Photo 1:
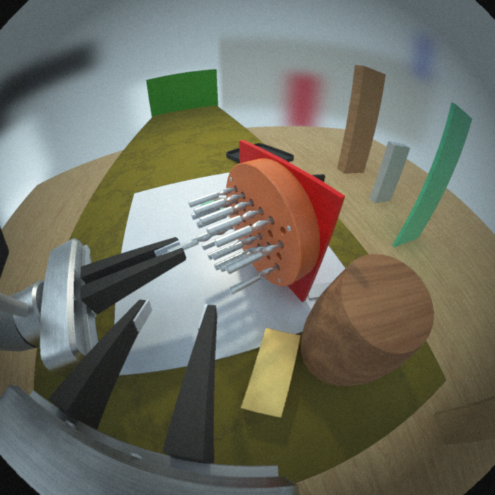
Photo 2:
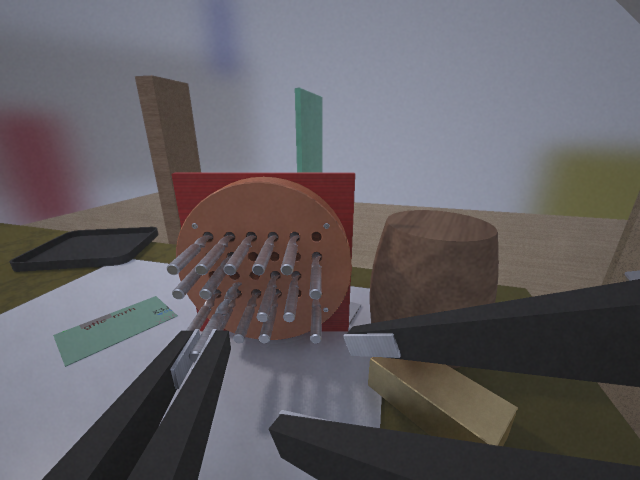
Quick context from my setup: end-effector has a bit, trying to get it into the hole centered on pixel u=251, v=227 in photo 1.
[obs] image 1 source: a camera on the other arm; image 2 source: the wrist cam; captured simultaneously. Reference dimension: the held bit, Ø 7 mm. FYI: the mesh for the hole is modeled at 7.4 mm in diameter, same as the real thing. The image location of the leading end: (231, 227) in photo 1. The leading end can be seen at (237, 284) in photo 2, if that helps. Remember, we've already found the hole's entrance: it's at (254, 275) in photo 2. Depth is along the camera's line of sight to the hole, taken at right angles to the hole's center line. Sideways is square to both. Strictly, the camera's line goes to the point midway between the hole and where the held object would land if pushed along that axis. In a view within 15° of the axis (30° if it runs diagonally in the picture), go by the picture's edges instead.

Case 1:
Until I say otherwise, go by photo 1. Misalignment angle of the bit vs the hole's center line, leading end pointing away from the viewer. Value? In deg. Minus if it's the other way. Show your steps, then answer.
If it were straight, the bit would be seen about 71° from end-on
It's seen about 71° from end-on
Its tail end leans 71 - 71 = 0°
Answer: 0
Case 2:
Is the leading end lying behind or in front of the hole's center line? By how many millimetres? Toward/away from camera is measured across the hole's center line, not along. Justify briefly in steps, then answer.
Photo 1: leading end at (231, 227), hole at (251, 227)
Photo 2: leading end at (237, 284), hole at (254, 275)
Let g be the gap along the axis, d the offset away from photo 1's camera, and s the offset downward in photo 1
s ≈ -7.9 mm
In photo 1 it looks 18.3 mm out along the axis: 0.92 g + 0.4 d + 0.01 s = 18.3
In photo 2 it looks 9.8 mm out along the axis: 0.51 g + 0.81 d + 0.28 s = 9.8
Solving: g = 18.6 mm, d = 3.1 mm
Answer: 3.1 mm behind
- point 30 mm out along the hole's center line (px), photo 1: (225, 238)
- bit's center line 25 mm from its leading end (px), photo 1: (209, 236)
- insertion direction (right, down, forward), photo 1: [0.84, -0.38, 0.38]
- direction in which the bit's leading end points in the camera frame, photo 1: [0.84, -0.37, 0.39]
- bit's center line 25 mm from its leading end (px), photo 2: (225, 304)
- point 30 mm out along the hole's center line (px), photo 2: (244, 297)
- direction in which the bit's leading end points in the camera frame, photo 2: [0.00, -0.34, 0.94]
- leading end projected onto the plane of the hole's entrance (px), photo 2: (244, 271)
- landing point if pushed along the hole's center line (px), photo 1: (247, 221)
